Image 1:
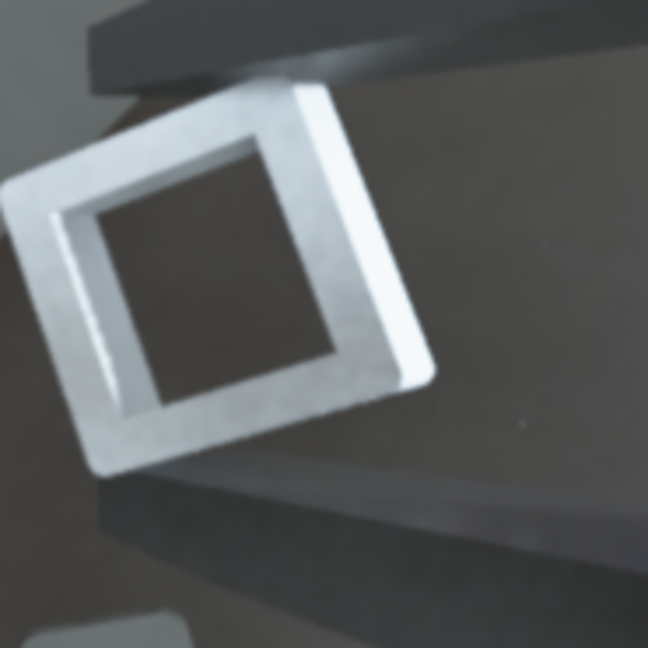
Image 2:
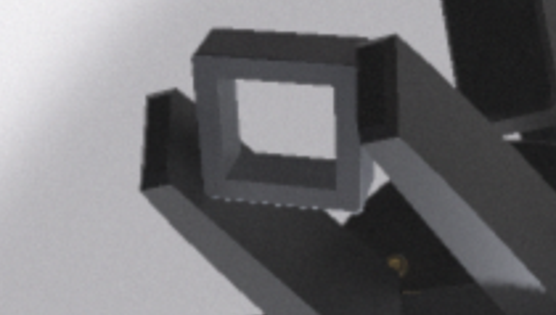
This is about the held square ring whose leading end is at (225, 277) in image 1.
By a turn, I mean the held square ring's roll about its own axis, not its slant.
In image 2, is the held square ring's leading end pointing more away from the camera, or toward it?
toward

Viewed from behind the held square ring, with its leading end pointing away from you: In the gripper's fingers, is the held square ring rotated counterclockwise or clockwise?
counterclockwise

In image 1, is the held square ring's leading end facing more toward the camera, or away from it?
away
